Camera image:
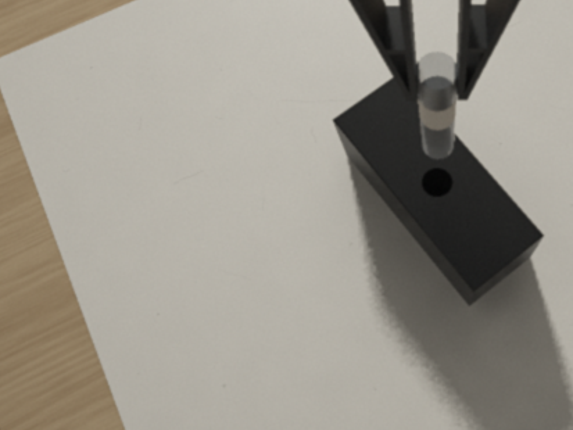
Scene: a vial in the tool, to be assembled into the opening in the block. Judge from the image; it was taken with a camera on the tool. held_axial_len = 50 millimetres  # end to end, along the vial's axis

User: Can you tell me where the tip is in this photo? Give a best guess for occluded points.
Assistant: (438, 145)
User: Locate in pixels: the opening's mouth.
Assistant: (437, 182)
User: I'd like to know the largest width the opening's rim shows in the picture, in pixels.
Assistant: 31 px
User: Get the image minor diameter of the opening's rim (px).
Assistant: 29 px
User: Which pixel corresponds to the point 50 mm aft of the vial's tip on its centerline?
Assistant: (436, 70)
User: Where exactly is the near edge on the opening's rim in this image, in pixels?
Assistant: (437, 197)
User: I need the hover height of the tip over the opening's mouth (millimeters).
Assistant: 36 mm
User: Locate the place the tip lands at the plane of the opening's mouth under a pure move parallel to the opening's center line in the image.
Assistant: (438, 182)
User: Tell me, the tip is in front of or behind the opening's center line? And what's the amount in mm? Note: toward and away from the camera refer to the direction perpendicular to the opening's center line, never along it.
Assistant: 0 mm
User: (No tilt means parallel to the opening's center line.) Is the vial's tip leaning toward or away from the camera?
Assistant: It's leaning away from the camera.
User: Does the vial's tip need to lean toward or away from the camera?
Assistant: It needs to lean toward the camera.
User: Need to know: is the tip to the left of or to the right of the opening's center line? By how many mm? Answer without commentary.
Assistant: right, 1 mm
